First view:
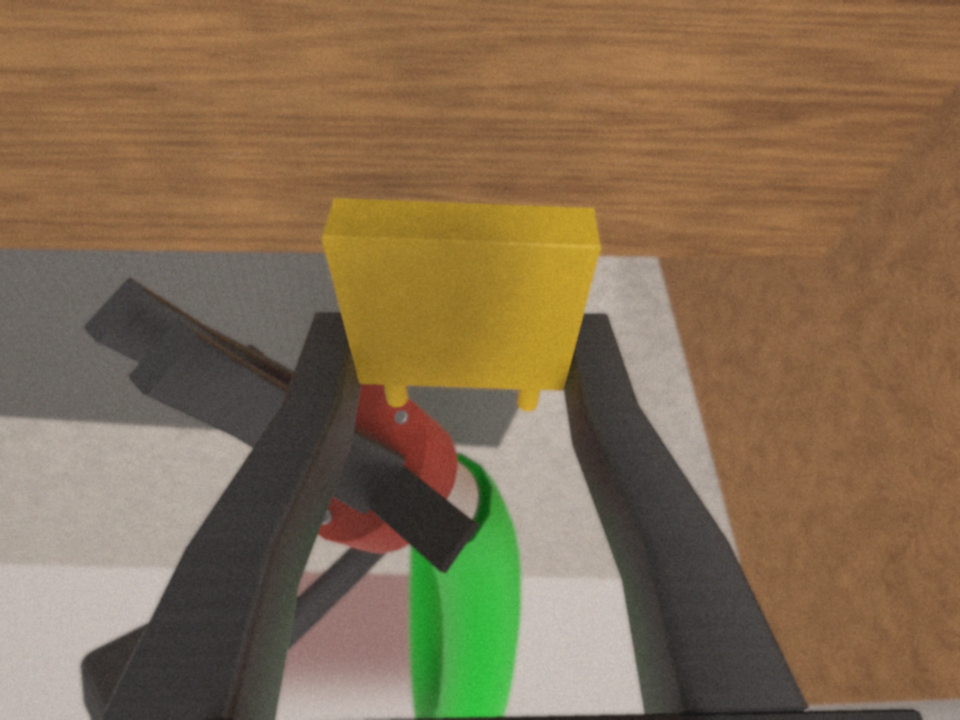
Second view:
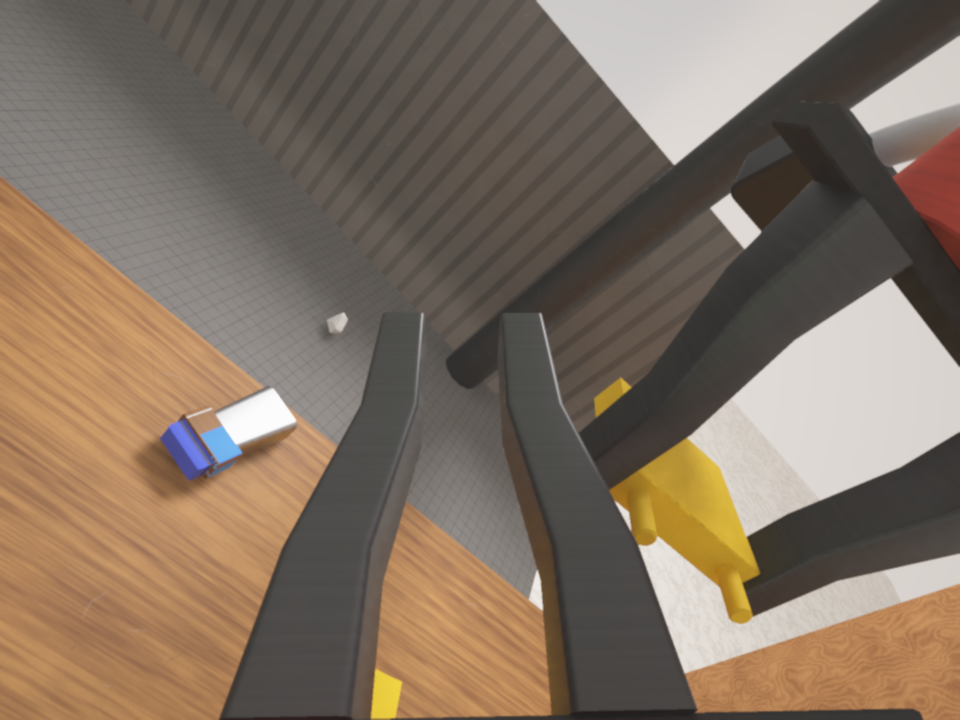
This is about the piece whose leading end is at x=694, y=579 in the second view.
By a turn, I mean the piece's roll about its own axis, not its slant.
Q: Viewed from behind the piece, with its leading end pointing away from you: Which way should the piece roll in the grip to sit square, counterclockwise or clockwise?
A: Counterclockwise
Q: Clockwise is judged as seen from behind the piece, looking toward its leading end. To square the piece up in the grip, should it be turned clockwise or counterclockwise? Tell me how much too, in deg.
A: Counterclockwise, 3°
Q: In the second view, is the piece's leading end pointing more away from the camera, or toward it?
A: Toward
